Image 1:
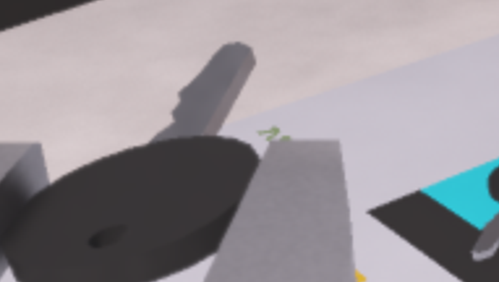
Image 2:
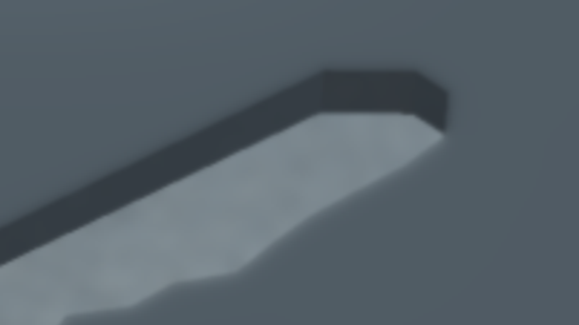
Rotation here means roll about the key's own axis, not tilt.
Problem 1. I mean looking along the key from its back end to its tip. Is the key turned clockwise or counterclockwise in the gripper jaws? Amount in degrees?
counterclockwise, 10 degrees

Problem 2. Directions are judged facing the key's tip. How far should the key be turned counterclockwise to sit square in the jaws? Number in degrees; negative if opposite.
10

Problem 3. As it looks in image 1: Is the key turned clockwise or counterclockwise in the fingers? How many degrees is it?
counterclockwise, 10 degrees
